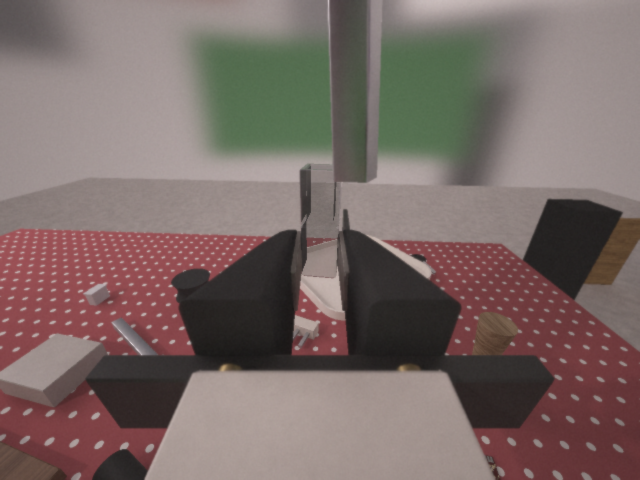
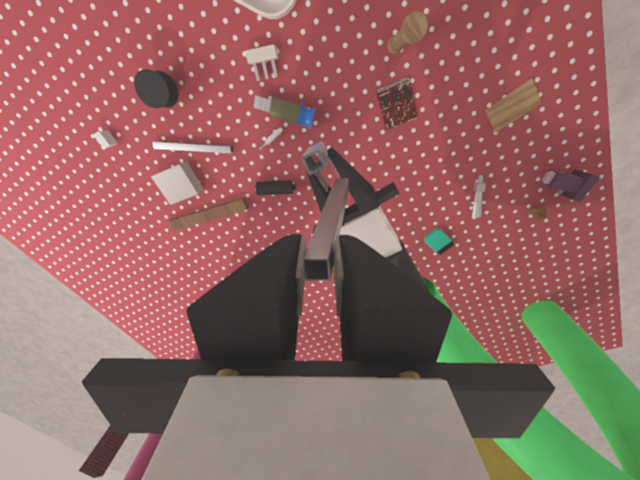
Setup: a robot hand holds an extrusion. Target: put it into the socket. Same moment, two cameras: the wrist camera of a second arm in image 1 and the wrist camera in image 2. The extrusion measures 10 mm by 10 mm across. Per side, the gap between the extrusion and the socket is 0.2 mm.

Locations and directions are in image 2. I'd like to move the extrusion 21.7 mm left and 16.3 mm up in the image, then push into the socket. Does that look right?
Not yet. Swing the extrusion's rear end 4° right, pivoting on its tip. Twist it 20° counterclockwise, as seen from its rear end. Then make that move, and slide it straight in.
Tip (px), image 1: (355, 179)
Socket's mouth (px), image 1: (322, 166)
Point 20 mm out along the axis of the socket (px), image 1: (323, 107)
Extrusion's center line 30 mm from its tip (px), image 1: (355, 54)
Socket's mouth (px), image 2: (313, 162)
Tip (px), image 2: (341, 184)
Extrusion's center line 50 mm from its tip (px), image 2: (335, 207)
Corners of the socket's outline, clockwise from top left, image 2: (304, 158), (316, 152), (322, 166), (310, 171)
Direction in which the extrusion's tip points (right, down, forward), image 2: [0.16, -0.46, 0.87]
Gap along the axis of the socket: 0.6 mm
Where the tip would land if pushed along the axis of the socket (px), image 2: (341, 184)
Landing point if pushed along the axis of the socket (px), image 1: (355, 181)
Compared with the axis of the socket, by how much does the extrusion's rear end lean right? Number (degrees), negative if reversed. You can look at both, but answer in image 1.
-4
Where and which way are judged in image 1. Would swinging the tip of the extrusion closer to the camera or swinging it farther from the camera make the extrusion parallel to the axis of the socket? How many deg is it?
Farther, 2°
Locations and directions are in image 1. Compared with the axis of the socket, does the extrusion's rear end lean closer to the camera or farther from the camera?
Farther
